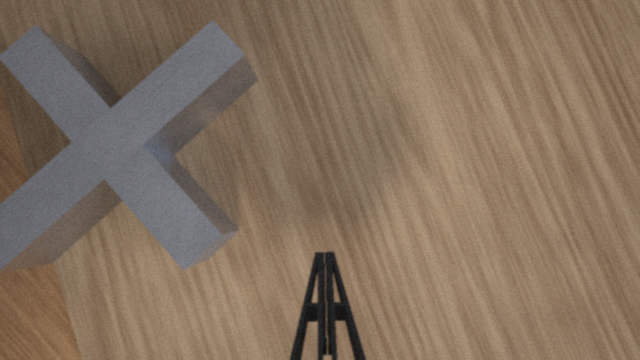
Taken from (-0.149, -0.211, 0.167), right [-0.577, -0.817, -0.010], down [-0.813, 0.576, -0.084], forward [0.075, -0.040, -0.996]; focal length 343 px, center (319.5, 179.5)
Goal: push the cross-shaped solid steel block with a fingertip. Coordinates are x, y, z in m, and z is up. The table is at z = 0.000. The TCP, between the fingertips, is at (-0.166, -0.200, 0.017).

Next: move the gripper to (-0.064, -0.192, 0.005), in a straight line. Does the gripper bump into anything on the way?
Yes

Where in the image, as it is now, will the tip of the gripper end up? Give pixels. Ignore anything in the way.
(190, 90)

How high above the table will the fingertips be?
0.005 m

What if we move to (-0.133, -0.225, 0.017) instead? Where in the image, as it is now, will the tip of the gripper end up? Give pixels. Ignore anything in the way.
(329, 161)

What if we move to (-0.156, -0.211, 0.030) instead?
(333, 224)
